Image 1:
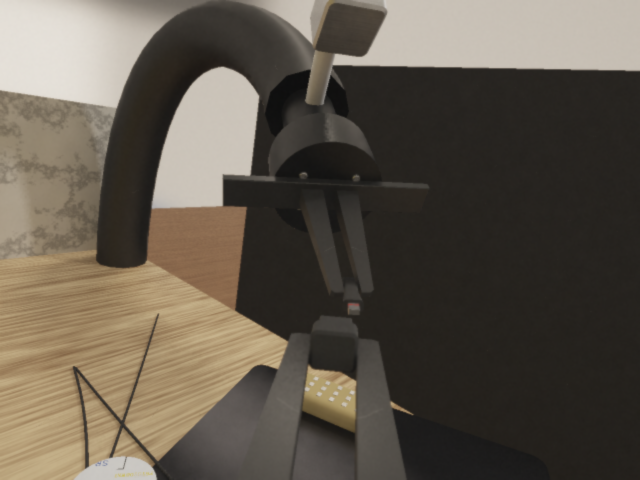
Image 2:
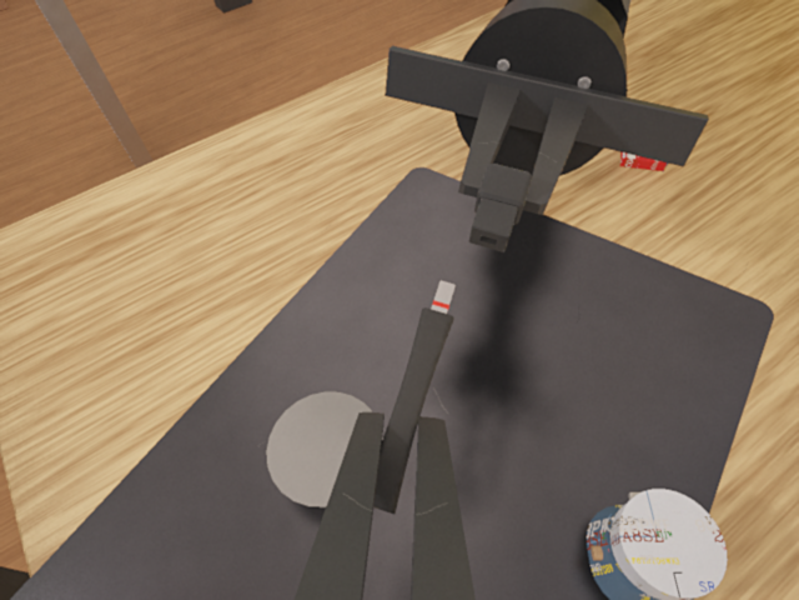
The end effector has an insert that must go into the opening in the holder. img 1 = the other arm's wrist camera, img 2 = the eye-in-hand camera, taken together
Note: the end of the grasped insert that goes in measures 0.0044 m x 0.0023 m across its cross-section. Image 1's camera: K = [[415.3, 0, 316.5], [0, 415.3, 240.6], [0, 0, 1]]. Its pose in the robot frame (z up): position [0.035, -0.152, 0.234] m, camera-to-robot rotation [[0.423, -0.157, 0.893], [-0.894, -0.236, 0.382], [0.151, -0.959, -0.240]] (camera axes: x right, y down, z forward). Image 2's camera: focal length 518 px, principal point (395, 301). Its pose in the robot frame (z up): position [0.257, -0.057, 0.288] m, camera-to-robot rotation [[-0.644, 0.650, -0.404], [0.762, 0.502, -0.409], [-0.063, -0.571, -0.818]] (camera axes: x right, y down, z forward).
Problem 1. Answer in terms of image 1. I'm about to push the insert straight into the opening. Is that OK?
Not yet. Shift the insert 0.72 cm left and 0.15 cm to the far side. Then slide it straight in.
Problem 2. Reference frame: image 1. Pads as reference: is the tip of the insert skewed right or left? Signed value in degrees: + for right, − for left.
-13
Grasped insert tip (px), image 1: (354, 312)
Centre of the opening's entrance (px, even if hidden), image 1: (335, 329)
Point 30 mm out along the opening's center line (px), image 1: (336, 309)
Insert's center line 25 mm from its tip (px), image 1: (351, 297)
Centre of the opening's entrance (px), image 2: (488, 240)
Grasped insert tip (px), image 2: (447, 284)
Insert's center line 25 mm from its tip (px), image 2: (422, 364)
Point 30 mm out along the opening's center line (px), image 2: (459, 328)
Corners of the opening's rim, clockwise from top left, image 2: (480, 235), (497, 239), (495, 245), (479, 240)
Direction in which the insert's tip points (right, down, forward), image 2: [0.31, -0.86, 0.41]
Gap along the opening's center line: 1.91 cm
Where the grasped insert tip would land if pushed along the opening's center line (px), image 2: (466, 230)
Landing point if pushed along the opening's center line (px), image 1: (355, 325)
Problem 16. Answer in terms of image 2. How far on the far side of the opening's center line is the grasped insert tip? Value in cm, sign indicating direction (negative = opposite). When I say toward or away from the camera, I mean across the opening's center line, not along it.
-0.17
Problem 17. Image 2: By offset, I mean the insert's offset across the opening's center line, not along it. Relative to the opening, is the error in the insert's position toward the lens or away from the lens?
Toward the lens
